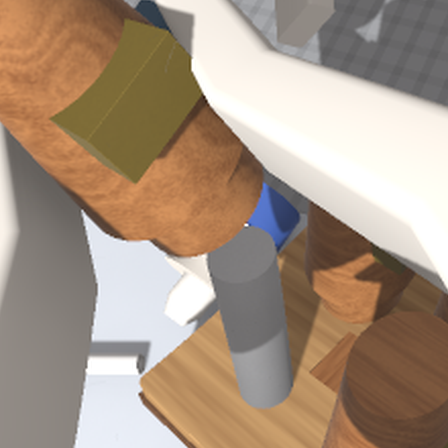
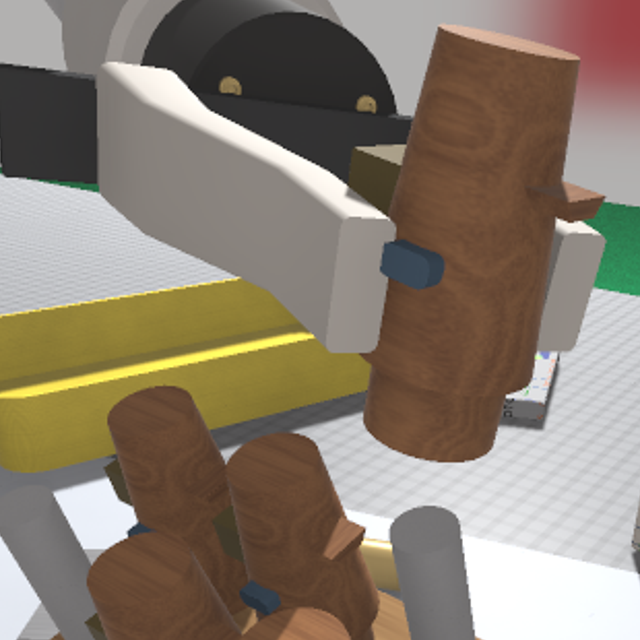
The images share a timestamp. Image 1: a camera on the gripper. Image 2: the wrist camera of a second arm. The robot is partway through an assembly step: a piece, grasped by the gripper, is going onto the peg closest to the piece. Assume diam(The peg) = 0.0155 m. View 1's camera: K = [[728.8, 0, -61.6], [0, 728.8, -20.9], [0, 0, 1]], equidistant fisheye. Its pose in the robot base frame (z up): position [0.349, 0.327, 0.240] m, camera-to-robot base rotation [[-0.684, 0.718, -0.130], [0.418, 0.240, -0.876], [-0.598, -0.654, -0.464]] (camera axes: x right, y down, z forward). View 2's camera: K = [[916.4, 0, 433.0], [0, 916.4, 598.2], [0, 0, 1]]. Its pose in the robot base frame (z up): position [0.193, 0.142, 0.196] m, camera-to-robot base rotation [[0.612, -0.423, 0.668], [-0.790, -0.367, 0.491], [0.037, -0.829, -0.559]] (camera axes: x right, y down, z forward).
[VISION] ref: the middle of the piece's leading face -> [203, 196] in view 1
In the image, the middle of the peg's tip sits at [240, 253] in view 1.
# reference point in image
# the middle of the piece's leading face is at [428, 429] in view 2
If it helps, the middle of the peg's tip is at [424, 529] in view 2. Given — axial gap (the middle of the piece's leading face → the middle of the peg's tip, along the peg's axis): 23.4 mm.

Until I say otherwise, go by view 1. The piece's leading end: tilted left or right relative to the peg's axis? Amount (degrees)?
right, 20 degrees

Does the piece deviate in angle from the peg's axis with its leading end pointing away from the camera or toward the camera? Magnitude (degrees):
away, 3 degrees
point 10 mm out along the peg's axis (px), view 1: [234, 225]
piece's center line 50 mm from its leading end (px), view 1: [42, 42]
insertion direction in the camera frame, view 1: [0.40, 0.82, 0.41]
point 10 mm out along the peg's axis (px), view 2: [418, 493]
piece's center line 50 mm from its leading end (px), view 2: [484, 160]
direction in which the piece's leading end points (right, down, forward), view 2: [-0.19, 0.79, 0.58]
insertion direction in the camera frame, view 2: [0.12, 0.69, 0.71]
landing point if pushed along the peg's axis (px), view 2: [442, 518]
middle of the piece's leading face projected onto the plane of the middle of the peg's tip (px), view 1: [221, 264]
